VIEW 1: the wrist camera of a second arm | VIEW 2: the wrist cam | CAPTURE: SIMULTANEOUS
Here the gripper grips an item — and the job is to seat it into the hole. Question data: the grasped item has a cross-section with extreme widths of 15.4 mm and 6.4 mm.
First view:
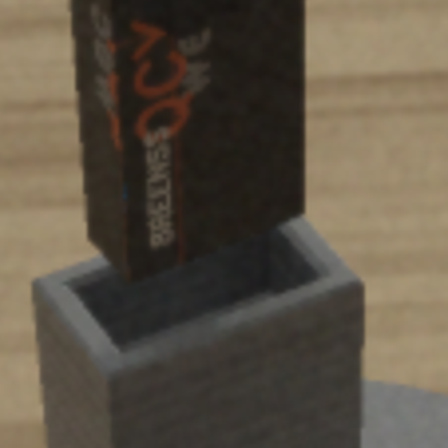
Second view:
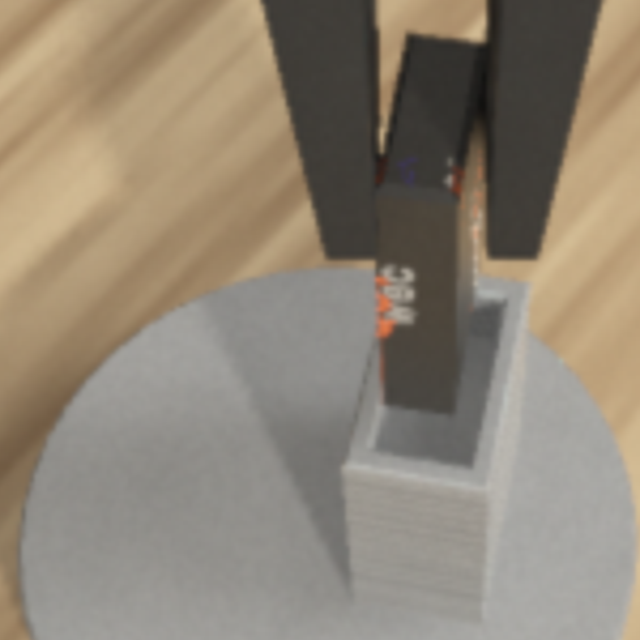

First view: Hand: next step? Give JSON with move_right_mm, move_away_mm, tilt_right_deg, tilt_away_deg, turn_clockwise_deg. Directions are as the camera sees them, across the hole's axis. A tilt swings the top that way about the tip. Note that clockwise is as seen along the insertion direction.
{"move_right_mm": -0.1, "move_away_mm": 0.8, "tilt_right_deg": 0, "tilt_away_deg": 0, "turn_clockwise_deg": 2}

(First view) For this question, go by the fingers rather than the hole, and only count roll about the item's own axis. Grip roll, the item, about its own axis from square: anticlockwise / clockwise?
Clockwise

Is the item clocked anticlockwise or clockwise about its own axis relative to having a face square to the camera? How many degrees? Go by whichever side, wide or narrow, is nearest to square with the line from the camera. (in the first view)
Anticlockwise, 28.8 deg
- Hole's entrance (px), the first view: (197, 278)
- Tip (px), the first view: (197, 234)
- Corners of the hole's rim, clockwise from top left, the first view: (70, 284), (269, 211), (323, 272), (121, 348)
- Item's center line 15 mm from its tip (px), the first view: (191, 67)
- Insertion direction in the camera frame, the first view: [0.03, 0.63, 0.78]
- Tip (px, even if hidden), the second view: (431, 339)
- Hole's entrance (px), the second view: (439, 370)
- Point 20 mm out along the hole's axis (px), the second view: (440, 251)
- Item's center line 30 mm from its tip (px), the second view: (431, 140)
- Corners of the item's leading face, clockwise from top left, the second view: (417, 271), (470, 278), (447, 411), (391, 403)
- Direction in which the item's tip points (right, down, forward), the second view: [0.00, 0.52, 0.86]
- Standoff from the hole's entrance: 4.9 mm
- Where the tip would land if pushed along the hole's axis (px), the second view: (431, 366)
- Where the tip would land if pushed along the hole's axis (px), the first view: (199, 284)
